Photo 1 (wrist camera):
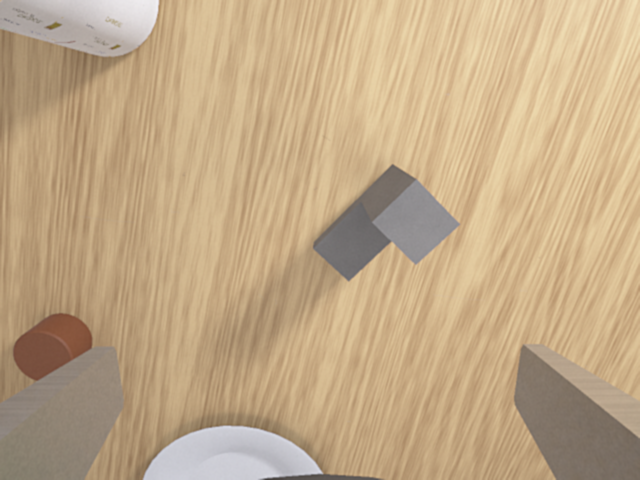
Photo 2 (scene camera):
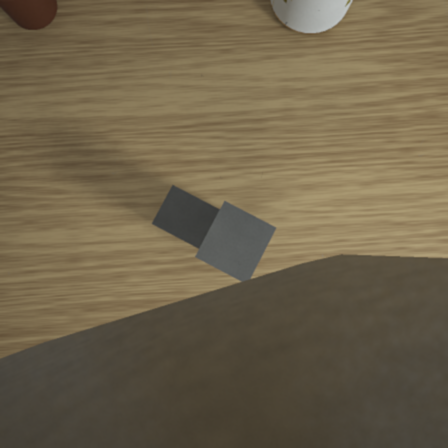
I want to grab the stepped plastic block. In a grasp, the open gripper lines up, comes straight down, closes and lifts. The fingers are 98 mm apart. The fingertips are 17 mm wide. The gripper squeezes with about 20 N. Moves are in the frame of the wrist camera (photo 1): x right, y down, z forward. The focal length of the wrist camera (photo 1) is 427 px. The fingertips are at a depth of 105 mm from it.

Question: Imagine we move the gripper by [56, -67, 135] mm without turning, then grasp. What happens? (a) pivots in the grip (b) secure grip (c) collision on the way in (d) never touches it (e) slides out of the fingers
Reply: e

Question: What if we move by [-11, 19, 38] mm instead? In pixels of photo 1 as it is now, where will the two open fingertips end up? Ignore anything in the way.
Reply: [141, 396] and [433, 394]
